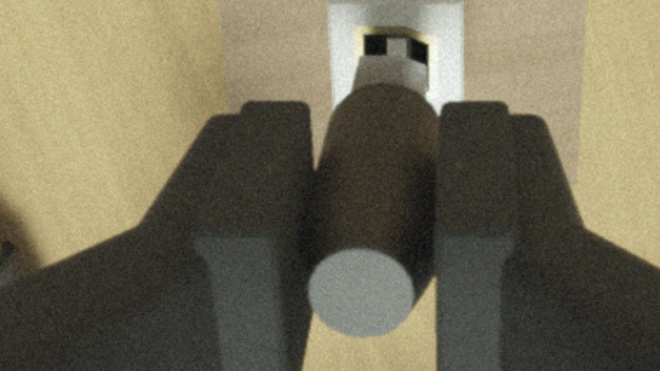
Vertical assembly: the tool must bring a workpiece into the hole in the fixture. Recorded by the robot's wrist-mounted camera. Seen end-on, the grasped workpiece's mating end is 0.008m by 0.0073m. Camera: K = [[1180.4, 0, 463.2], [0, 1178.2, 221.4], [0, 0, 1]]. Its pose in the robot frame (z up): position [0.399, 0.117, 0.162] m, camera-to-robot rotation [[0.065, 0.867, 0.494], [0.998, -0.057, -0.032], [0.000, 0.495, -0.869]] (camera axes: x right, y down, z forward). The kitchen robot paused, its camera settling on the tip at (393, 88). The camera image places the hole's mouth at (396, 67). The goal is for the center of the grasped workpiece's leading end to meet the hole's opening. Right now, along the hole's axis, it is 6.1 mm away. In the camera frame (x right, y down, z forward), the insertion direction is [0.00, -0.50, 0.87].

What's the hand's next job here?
It's lined up and straight, so guide it straight in.

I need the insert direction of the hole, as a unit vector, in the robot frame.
[0.00, 0.00, -1.00]

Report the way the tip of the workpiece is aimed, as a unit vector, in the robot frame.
[0.00, 0.01, -1.00]

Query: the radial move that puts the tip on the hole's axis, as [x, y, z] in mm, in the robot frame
[0.0, 0.0, 0.0]

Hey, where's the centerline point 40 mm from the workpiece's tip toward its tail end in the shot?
(362, 283)

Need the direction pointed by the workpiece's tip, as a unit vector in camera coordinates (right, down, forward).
[0.01, -0.49, 0.87]

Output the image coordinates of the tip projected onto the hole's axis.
(394, 88)

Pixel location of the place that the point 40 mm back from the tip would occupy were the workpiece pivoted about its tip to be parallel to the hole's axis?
(368, 284)

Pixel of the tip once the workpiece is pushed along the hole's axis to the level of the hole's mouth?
(396, 67)
